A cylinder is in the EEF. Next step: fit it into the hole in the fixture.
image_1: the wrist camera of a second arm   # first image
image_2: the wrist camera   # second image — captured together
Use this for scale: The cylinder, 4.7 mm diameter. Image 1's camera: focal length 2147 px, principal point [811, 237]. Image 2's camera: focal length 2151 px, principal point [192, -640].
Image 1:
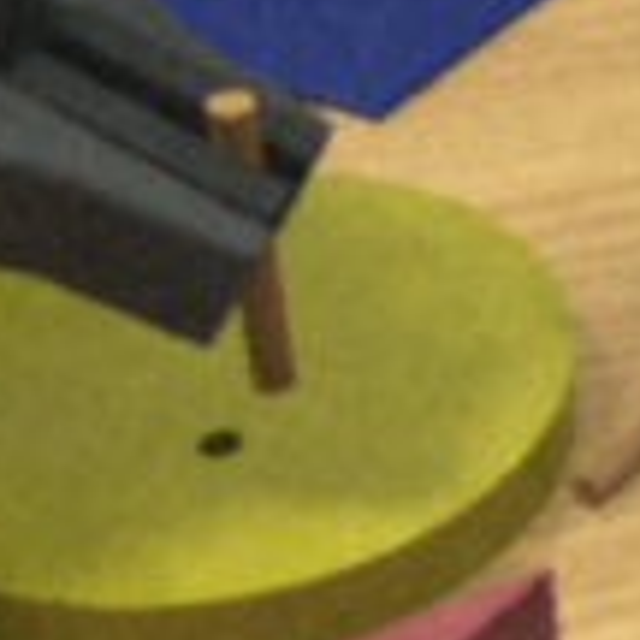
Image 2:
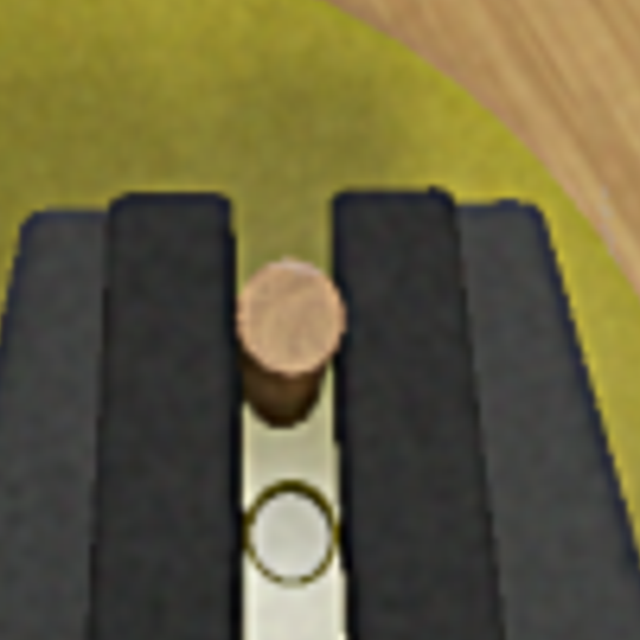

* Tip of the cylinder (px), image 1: [274, 381]
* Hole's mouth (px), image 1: [218, 441]
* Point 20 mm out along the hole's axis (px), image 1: [192, 293]
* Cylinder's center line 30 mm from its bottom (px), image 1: [236, 145]
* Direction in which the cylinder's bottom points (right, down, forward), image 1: [-0.02, 0.83, 0.56]
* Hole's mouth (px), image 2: [291, 532]
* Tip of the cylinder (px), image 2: [281, 385]
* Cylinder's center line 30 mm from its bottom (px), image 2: [288, 328]
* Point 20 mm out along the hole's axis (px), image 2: [293, 520]
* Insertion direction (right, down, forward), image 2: [0.03, 0.50, 0.86]
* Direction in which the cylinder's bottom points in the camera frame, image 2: [0.02, 0.50, 0.86]
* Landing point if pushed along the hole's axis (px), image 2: [280, 398]
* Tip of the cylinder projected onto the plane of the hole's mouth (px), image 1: [284, 445]
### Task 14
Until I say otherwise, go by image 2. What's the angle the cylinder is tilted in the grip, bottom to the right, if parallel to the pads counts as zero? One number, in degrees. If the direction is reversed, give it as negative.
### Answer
-1
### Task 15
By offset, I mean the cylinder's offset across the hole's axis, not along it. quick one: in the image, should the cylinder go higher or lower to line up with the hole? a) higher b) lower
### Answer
b
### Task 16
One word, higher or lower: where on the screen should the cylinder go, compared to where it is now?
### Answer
lower
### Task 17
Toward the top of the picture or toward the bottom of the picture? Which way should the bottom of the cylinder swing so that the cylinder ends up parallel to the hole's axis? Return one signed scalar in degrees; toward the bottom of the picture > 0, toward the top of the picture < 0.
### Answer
0
